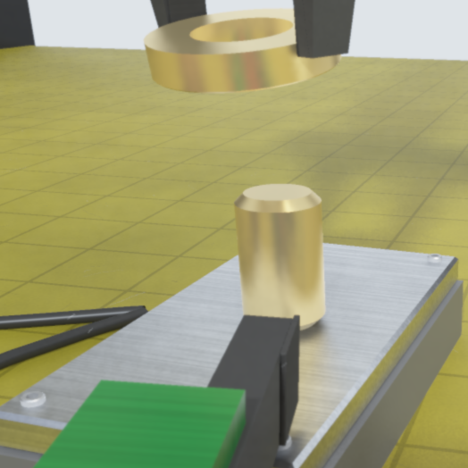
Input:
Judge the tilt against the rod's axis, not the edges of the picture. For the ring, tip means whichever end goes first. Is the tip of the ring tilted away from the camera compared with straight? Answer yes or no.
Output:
yes

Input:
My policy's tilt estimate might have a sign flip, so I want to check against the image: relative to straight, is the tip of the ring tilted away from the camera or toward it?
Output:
The tip is tilted away from the camera.

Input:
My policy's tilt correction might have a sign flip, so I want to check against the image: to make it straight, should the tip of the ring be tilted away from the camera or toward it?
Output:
The tip should be tilted toward the camera.

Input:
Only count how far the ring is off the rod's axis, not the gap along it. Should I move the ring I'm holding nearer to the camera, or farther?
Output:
I should move it farther.

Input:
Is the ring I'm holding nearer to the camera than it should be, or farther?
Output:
It's nearer than it should be.

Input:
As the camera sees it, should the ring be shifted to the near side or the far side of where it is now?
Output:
the far side

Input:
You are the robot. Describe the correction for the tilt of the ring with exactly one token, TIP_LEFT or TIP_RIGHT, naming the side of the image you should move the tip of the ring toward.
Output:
TIP_LEFT

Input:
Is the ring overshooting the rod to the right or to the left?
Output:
left
